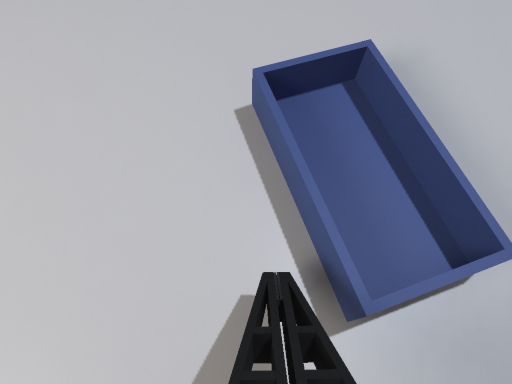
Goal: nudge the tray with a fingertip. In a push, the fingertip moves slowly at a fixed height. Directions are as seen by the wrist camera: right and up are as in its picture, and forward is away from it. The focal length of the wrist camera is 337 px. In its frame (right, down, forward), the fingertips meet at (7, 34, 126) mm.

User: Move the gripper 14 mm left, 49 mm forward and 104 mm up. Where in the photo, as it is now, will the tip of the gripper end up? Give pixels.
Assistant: (244, 57)

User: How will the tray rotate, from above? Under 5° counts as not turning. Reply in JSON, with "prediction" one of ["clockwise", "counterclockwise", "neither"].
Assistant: {"prediction": "neither"}

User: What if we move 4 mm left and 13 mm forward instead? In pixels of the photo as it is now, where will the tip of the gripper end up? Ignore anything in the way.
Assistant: (264, 274)
